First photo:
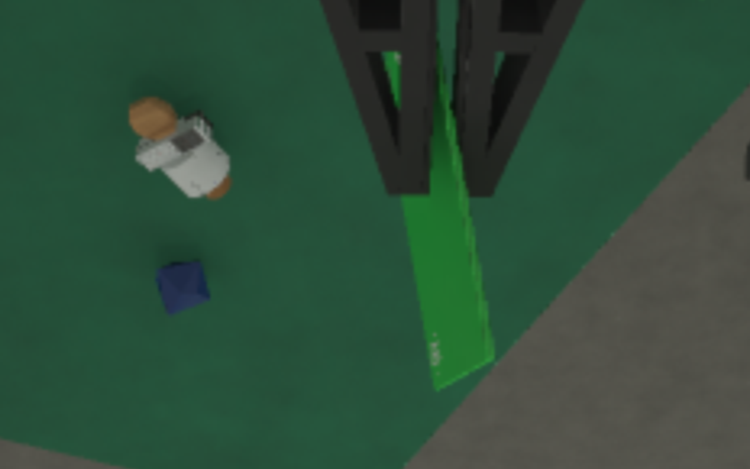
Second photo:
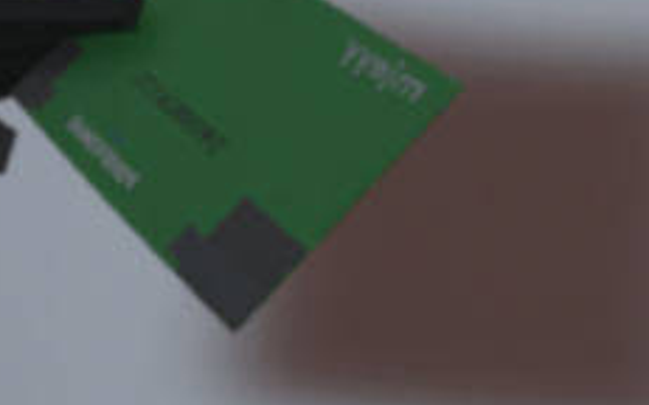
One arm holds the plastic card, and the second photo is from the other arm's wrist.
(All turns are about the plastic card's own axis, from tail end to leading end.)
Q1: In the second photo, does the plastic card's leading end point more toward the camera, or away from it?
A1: Toward

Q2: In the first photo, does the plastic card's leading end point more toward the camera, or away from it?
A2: Away

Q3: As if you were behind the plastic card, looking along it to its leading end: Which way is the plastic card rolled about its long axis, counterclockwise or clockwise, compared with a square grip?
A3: Counterclockwise

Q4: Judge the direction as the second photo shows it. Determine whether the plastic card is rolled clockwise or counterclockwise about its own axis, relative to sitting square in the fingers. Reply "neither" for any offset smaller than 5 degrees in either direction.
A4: Clockwise

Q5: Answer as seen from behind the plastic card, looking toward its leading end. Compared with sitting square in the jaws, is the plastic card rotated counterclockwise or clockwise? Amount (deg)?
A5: 10 degrees counterclockwise

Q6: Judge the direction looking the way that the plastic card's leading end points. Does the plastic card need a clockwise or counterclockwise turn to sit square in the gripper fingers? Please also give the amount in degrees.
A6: 10 degrees clockwise
